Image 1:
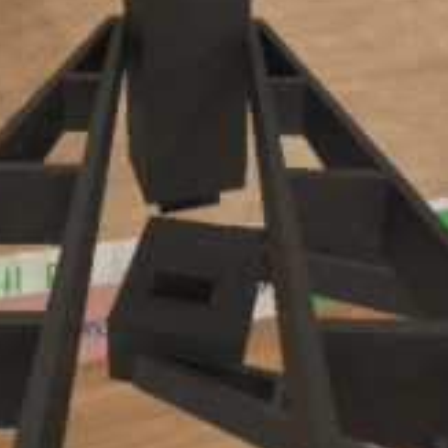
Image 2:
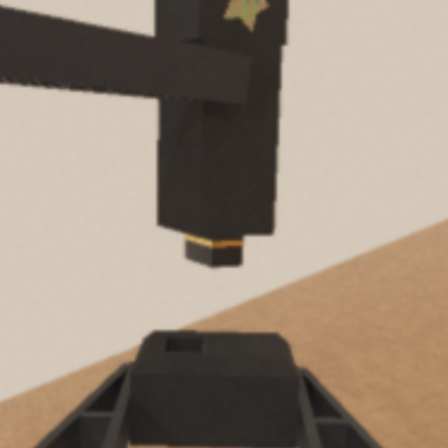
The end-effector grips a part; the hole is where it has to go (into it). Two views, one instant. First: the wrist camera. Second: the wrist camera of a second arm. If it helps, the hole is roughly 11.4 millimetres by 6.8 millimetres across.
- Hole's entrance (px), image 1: [181, 285]
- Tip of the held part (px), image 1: [185, 199]
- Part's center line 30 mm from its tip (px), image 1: [184, 51]
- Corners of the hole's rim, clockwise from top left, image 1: [156, 267], [216, 276], [209, 303], [146, 293]
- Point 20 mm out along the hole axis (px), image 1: [181, 193]
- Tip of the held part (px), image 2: [212, 262]
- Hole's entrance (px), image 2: [184, 342]
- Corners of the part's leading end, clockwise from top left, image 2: [185, 259], [214, 257], [241, 266], [211, 268]
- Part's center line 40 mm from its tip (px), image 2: [219, 30]
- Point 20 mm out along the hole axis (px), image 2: [186, 235]
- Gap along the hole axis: 15.0 mm
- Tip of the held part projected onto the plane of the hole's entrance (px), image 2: [210, 342]
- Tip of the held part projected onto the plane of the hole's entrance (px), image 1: [185, 266]
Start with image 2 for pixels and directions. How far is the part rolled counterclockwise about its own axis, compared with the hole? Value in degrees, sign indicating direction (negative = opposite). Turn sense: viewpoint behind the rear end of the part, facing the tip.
28
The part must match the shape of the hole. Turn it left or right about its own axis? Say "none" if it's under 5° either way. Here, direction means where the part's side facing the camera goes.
Left
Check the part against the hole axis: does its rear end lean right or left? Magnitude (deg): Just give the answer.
0°
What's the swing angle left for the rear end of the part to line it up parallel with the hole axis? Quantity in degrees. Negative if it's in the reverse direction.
0
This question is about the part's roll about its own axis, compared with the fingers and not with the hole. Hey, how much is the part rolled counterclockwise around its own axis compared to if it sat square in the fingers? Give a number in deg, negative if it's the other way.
16
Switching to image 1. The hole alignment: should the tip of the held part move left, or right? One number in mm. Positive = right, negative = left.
-0.7
